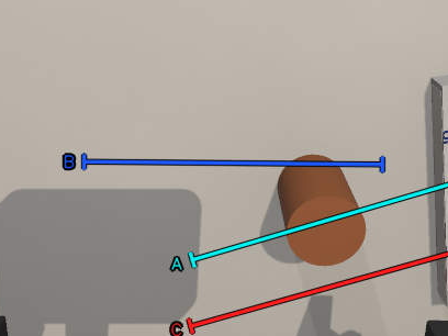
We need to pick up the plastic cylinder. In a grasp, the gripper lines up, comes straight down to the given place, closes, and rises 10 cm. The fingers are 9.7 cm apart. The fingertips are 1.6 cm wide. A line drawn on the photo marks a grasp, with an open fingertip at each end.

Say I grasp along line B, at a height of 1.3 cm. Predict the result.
A finger catches its edge, and pushes it aside.
